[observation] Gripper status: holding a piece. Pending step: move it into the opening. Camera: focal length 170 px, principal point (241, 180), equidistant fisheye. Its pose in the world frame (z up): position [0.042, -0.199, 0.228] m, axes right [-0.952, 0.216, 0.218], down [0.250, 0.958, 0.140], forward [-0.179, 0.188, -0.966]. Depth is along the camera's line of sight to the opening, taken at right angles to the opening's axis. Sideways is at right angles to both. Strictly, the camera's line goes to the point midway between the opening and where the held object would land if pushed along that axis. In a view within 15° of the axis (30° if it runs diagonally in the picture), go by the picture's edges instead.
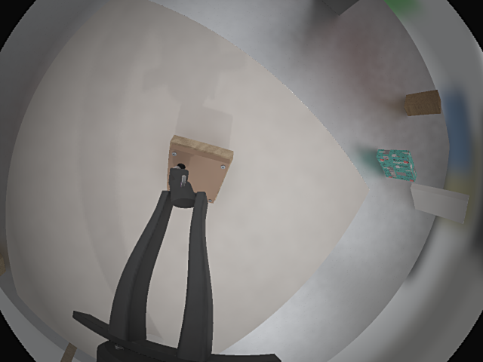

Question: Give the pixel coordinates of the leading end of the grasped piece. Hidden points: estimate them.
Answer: (176, 169)
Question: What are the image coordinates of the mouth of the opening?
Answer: (181, 166)
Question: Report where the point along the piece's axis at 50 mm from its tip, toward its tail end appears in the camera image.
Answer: (181, 190)
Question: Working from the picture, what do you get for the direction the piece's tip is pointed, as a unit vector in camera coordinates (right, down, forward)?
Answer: [-0.42, -0.40, 0.81]
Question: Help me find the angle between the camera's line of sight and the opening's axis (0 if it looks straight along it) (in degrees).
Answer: 45°
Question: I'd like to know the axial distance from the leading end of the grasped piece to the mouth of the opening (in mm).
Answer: 4.6 mm
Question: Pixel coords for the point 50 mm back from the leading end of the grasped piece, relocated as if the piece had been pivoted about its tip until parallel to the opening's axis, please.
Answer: (162, 207)
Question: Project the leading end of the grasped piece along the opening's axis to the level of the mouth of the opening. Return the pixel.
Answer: (177, 166)
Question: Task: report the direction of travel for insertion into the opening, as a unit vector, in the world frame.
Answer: [-0.31, -0.56, -0.77]
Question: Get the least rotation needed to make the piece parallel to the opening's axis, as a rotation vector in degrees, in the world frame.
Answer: [-16, 25, -11]
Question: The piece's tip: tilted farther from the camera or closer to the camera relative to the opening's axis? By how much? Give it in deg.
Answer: farther, 29°
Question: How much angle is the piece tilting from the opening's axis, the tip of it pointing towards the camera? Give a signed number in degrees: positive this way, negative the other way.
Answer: -29
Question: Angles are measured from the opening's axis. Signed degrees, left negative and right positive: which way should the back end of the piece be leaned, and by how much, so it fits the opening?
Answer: -12°
